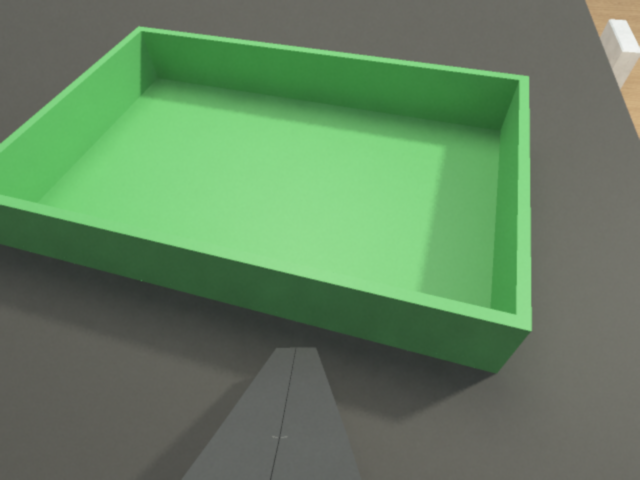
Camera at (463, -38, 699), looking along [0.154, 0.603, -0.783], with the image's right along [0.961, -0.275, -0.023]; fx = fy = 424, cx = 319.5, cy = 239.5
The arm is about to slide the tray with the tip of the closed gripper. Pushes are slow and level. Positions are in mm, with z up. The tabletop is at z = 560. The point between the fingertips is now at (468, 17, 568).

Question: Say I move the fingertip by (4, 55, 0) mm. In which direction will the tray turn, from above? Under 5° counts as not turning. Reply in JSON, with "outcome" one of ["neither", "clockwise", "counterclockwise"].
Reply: {"outcome": "neither"}

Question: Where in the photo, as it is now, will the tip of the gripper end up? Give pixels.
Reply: (273, 231)

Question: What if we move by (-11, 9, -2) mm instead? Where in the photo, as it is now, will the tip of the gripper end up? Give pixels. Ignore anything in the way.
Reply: (258, 347)
